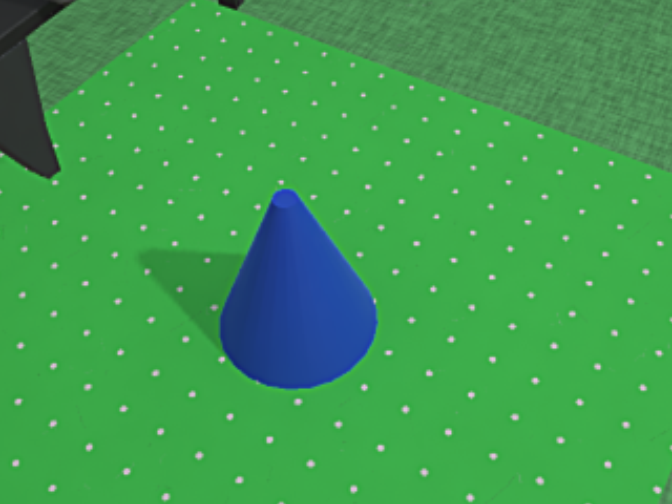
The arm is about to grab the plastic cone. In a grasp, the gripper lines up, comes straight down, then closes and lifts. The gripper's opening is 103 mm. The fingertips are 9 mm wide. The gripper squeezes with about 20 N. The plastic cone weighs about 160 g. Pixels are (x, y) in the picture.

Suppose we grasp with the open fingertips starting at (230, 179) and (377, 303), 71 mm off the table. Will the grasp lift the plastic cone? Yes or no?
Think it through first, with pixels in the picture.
Way in: clear.
The fingers overlap it by 20 mm from their tips.
Width at the pads: 26 mm
Once gripped, the pads press on it about 20° from head-on.
Weight: about 160 g
Center of mass: (295, 288), 0 mm horizontally from the middle of where it's gripped
The pads can hold that.
Answer: Yes
